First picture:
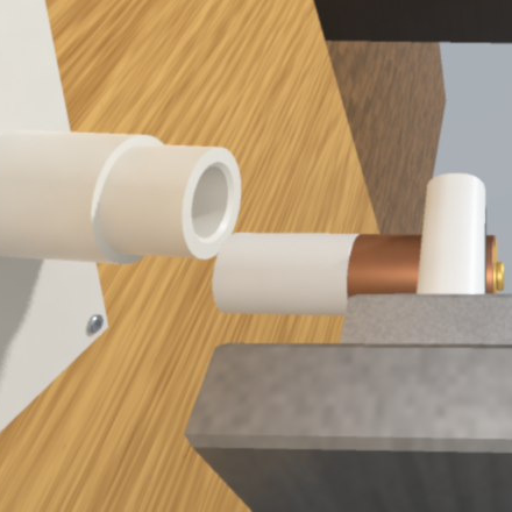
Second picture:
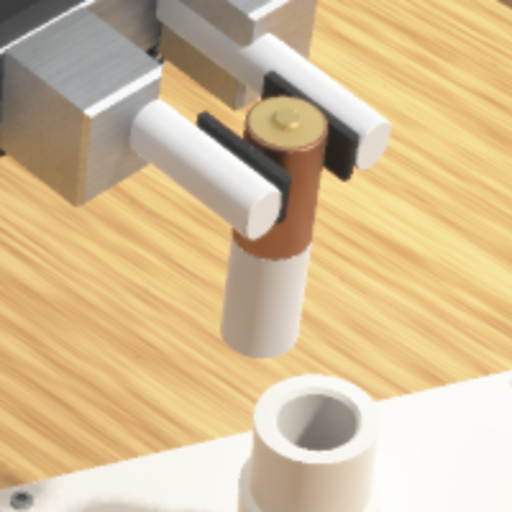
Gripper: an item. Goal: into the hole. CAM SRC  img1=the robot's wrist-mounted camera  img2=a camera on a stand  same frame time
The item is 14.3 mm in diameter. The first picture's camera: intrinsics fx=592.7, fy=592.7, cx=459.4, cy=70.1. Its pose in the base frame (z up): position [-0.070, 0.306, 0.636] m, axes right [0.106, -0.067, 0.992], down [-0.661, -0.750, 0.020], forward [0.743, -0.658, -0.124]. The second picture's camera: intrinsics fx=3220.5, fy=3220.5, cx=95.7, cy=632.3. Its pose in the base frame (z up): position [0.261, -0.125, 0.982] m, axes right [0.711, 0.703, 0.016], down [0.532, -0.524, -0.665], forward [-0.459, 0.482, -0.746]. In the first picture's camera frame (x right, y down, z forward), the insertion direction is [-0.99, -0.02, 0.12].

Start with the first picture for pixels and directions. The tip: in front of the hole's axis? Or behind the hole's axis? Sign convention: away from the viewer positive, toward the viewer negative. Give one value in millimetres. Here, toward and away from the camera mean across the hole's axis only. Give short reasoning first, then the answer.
The first picture: tip at [230, 272], hole at [214, 202]
The second picture: tip at [258, 332], hole at [316, 418]
Let g be the gap along the axis, d the offset away from the first picture's camera, and s the offset downward in the first picture
s ≈ 13.2 mm
In the first picture it looks 4.5 mm out along the axis: 0.88 g + 0.48 d - 0.03 s = 4.5
In the second picture it looks 14.7 mm out along the axis: 0.72 g - 0.69 d + 0.08 s = 14.7
Solving: g = 10.4 mm, d = -8.9 mm
Answer: -8.9
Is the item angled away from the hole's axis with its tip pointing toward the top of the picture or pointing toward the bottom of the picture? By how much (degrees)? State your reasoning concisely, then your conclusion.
Tip at [230, 272]
50 mm back along its center line: [496, 276]
If it were straight, that would be at [496, 289]
The difference has a component of 13.6 px toward the top of the picture
At about 5.94 px/mm, that's 13.6 / 5.94 = 2.3 mm
Its rear end leans asin(2.3 / 50) = 3° that way, so its tip points toward the bottom of the picture
Answer: 3° down
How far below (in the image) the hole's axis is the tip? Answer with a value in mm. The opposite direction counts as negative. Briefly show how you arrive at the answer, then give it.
Tip at [230, 272], hole at [214, 202]
Gap along the axis ≈ 10.4 mm
Pushed straight in, it lands at [178, 268]
Its miss has a component of 69.1 px toward the bottom of the picture
Scale that way ≈ 5.24 px/mm
Offset = 69.1 / 5.24 = 13.2 mm
Answer: 13.2
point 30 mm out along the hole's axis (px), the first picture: [352, 209]
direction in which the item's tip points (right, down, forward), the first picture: [-0.99, 0.02, 0.10]
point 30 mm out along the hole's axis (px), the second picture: [328, 296]
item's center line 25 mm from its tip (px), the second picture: [272, 230]
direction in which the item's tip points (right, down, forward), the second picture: [-0.06, 0.65, 0.76]
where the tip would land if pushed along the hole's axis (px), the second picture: [255, 374]
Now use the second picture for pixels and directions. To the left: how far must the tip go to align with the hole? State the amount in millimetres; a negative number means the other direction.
-11.9
